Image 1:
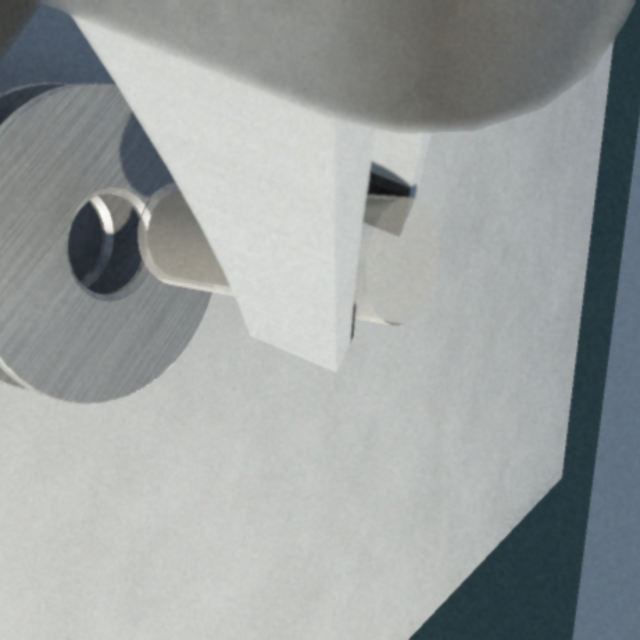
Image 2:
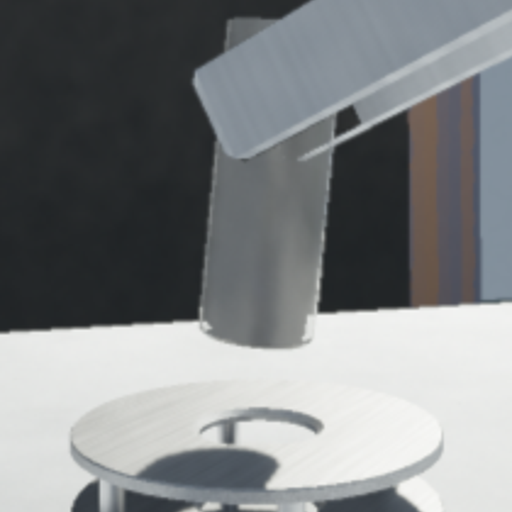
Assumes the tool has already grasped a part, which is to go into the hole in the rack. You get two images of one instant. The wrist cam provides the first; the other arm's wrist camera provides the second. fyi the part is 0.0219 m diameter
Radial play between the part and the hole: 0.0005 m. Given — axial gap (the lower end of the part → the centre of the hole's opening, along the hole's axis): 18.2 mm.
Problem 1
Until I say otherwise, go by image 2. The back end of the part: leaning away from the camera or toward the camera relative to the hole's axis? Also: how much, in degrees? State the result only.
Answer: 0.7° away
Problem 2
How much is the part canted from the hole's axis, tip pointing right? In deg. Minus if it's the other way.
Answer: -6.2
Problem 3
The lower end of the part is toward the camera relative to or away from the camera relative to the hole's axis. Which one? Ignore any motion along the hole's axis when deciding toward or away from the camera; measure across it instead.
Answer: toward
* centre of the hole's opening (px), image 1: (113, 245)
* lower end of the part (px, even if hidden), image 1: (177, 233)
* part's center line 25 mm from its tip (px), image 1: (260, 244)
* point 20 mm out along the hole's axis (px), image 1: (179, 254)
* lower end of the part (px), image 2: (255, 337)
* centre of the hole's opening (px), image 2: (257, 425)
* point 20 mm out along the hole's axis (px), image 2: (256, 323)
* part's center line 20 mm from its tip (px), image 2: (265, 232)
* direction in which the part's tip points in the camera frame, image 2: [-0.10, 1.00, 0.02]
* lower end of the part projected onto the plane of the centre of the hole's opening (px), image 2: (256, 432)
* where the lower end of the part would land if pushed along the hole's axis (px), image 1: (118, 226)
